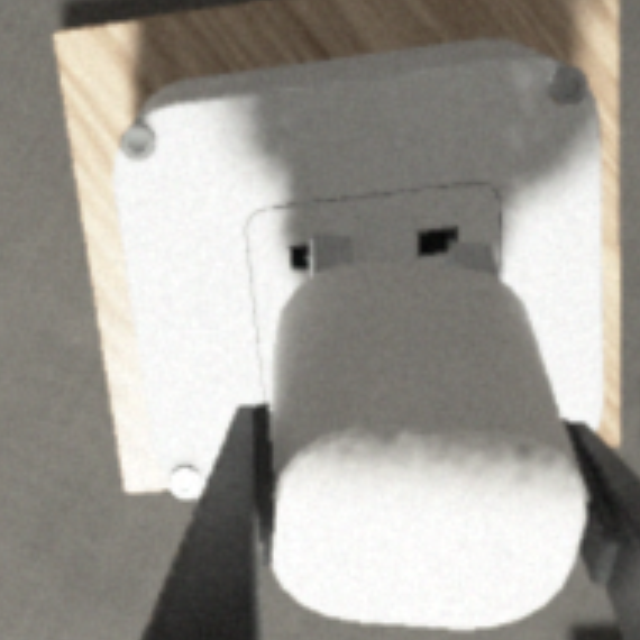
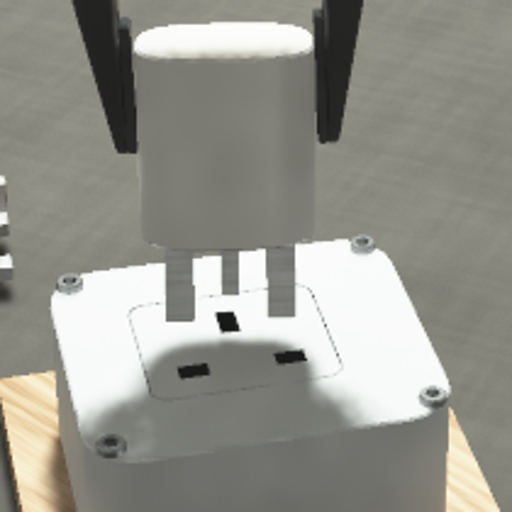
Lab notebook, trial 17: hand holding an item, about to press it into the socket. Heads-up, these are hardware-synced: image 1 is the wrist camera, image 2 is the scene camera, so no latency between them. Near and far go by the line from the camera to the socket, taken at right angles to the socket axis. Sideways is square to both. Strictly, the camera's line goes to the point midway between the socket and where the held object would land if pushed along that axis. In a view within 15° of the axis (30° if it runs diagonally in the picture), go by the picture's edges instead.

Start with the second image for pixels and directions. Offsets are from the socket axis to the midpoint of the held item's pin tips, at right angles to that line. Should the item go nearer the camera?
No
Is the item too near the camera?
Yes
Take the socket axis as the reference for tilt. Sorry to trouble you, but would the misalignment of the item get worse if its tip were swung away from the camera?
No
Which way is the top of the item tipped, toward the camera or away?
away
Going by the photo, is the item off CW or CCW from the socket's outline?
It's off 10° CW.
